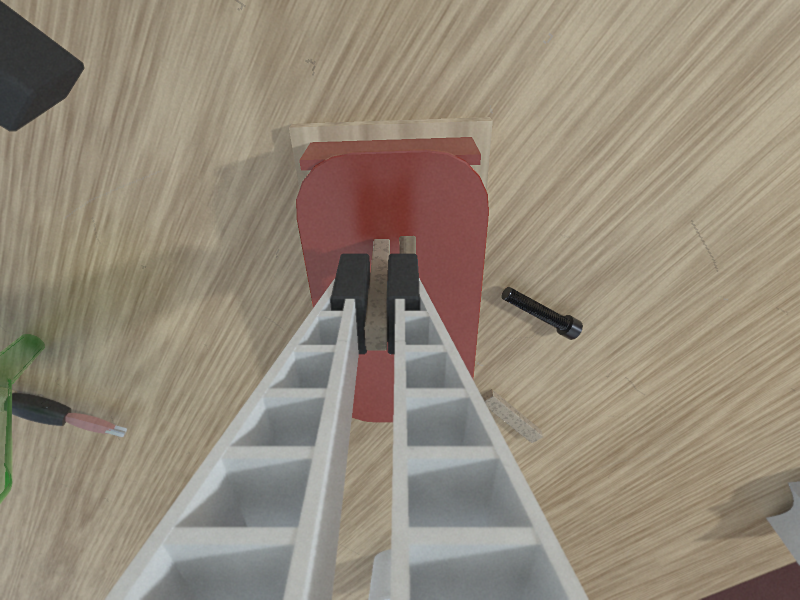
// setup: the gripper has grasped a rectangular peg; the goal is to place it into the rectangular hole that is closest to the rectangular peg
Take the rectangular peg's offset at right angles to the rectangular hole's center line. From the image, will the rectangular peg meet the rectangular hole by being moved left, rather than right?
No
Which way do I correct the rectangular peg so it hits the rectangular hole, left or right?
right
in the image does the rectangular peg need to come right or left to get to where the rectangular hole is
right
